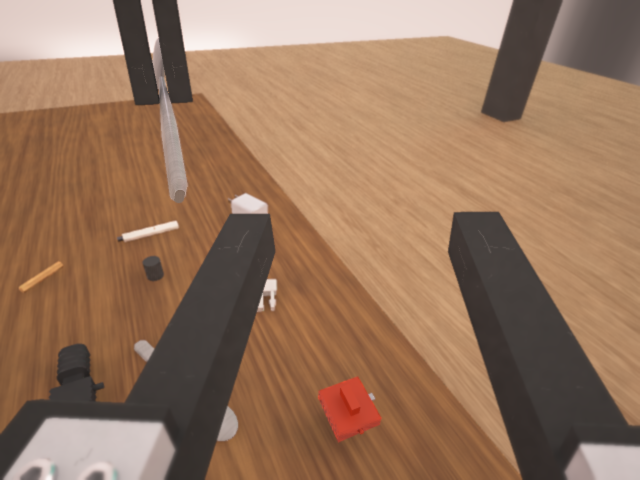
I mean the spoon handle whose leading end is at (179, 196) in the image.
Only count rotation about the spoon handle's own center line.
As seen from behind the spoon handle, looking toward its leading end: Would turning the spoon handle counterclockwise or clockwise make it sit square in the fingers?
clockwise
